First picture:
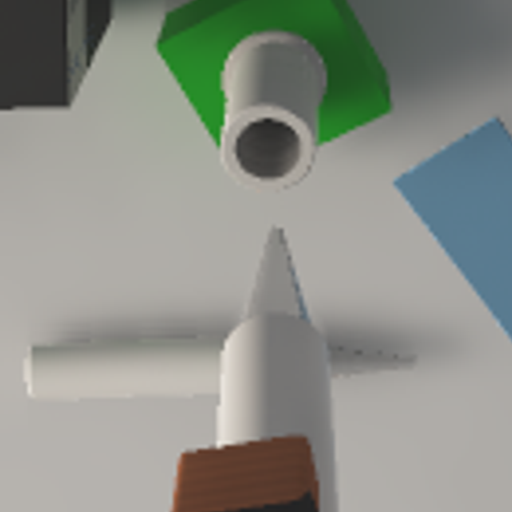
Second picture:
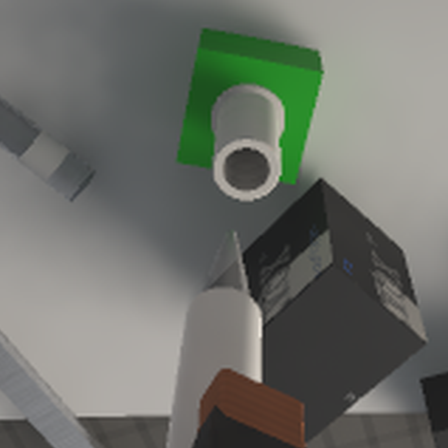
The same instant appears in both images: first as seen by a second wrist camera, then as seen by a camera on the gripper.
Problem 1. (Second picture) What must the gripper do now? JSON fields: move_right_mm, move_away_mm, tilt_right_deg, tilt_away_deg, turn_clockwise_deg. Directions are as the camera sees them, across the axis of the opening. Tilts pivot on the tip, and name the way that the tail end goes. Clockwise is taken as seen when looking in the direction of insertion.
{"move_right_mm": 3.0, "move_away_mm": 0.4, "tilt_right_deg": 1, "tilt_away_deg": 1, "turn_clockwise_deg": 0}
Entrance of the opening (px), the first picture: (268, 149)
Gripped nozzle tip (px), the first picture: (276, 233)
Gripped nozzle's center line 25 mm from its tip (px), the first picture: (275, 309)
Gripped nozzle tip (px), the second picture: (231, 234)
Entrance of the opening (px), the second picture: (246, 169)
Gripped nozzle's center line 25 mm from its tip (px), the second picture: (226, 286)
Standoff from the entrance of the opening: 39.8 mm
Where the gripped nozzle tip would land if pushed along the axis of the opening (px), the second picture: (235, 167)
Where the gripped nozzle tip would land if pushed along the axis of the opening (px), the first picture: (282, 142)
